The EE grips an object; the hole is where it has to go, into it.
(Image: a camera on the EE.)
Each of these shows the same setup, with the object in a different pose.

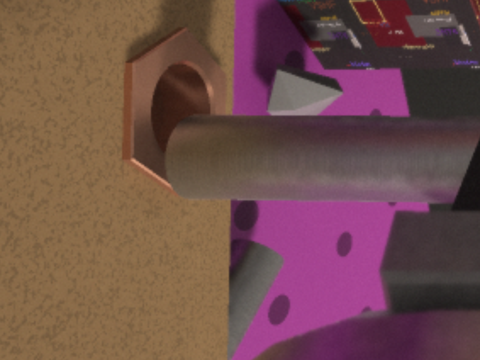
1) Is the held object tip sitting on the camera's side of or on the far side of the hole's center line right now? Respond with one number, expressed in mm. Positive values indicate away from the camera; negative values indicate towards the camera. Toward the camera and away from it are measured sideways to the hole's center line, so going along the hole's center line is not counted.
-2.9
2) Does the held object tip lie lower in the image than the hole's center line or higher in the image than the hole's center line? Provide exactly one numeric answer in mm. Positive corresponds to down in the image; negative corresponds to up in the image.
+10.8
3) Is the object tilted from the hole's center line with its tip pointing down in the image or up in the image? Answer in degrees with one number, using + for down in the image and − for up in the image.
0
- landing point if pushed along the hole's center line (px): (175, 156)

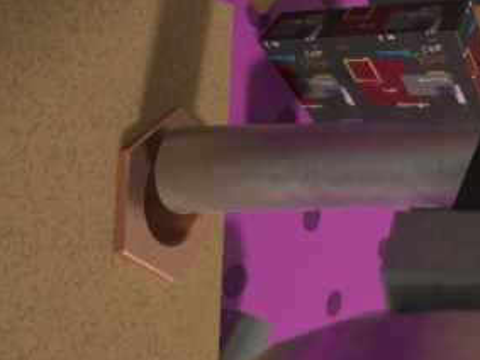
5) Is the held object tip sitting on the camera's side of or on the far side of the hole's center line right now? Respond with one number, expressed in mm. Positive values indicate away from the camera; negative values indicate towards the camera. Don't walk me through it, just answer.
-5.0
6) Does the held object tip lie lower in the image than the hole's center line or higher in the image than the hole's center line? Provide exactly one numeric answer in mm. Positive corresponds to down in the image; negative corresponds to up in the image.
-5.4
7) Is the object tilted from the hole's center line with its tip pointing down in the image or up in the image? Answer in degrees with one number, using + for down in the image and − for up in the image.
+2
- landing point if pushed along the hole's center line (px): (168, 169)

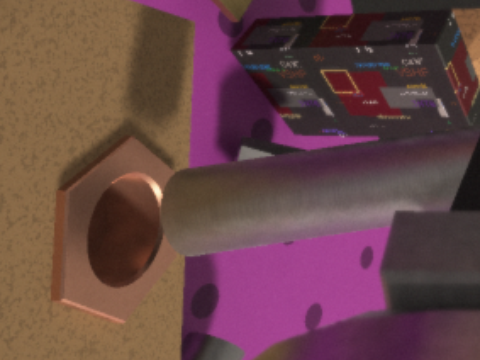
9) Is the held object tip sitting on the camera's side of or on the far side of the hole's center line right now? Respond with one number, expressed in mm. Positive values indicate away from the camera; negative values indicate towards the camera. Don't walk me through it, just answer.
+3.5
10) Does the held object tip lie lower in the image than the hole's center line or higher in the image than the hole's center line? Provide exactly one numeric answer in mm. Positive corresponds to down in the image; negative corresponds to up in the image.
-3.8
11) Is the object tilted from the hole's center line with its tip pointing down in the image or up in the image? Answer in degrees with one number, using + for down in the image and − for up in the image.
+9
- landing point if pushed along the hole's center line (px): (143, 211)

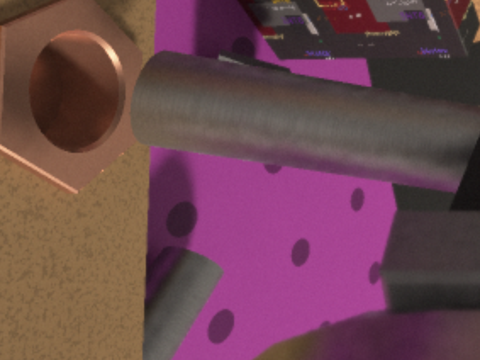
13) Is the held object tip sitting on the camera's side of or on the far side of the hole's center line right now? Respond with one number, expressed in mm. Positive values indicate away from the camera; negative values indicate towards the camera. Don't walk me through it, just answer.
+2.4
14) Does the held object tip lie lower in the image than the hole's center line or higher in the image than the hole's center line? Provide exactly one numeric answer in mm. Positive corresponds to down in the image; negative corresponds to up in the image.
+1.0
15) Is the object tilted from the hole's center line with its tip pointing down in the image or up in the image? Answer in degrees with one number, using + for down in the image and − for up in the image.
-9
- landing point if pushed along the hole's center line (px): (91, 96)

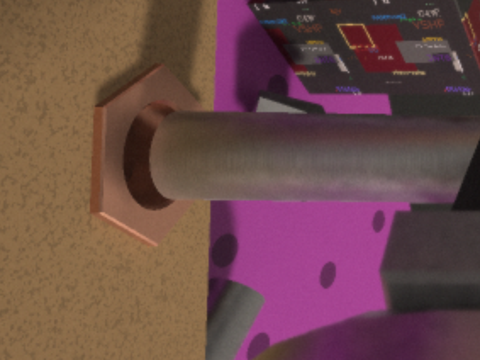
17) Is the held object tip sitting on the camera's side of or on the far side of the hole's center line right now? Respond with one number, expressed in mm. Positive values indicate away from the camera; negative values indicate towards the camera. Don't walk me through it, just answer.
0.0
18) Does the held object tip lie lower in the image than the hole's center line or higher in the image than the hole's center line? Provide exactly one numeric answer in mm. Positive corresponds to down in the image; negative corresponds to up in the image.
0.0
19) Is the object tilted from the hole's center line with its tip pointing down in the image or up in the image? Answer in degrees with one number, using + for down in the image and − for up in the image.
0
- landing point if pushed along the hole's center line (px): (161, 154)

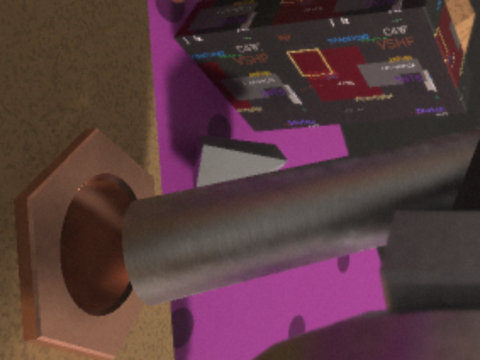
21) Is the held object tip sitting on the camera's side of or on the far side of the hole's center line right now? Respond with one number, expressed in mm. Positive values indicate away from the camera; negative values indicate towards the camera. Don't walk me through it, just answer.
+5.7
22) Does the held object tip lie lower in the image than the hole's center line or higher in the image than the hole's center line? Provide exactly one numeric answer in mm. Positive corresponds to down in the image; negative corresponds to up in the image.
+2.4
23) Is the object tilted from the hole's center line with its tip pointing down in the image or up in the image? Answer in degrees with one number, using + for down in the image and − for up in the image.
+8
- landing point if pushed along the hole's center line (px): (125, 254)

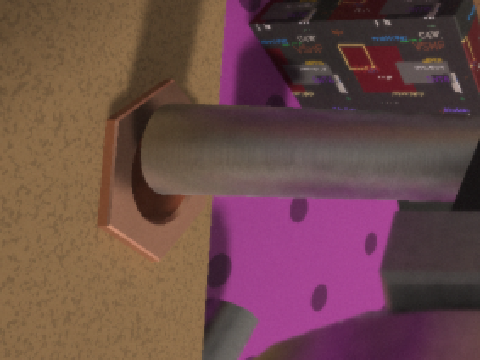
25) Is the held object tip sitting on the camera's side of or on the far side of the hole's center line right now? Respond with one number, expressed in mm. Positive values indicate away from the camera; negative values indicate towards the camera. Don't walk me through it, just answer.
-5.2
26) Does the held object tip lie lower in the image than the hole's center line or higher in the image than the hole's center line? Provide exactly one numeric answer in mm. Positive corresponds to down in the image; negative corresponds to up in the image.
-4.6
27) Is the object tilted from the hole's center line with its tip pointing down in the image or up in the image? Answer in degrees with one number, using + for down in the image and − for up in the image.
-1
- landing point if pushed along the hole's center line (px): (155, 147)

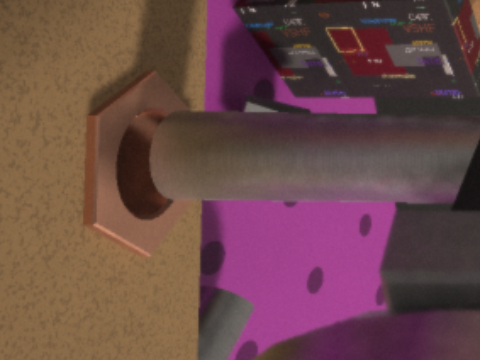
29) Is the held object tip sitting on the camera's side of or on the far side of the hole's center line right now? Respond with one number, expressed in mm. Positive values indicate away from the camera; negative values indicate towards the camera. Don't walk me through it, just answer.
+1.8
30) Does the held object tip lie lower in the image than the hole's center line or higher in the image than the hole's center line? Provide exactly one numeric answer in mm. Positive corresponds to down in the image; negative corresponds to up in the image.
-1.9
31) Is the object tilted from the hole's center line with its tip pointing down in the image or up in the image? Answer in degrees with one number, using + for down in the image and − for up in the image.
-1
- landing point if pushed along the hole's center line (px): (159, 154)
